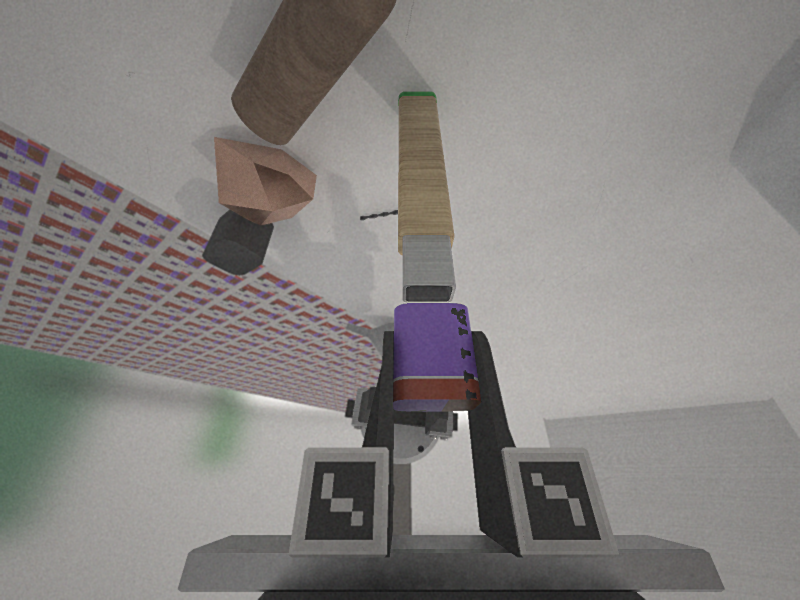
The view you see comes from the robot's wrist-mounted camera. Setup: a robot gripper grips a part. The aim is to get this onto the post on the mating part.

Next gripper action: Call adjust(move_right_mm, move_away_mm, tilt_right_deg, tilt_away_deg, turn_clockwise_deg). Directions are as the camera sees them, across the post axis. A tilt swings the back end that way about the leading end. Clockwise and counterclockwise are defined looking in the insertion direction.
adjust(0.0, 0.0, 0, 0, 0)
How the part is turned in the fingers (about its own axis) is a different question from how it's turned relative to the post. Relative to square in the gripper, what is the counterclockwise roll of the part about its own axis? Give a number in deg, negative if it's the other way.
0
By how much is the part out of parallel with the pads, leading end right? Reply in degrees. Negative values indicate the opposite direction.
0
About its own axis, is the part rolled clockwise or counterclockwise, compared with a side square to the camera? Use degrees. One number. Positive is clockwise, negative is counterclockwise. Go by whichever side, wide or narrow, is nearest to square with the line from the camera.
7
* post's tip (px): [428, 294]
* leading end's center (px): [429, 315]
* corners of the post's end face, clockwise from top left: [402, 285], [457, 285], [451, 302], [402, 302]
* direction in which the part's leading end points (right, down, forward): [0.00, -0.85, 0.52]
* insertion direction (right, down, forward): [0.00, -0.85, 0.52]
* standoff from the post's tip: 8 mm
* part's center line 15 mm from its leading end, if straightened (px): [432, 361]
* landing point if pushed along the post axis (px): [428, 294]
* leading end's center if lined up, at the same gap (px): [429, 315]
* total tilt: 0°
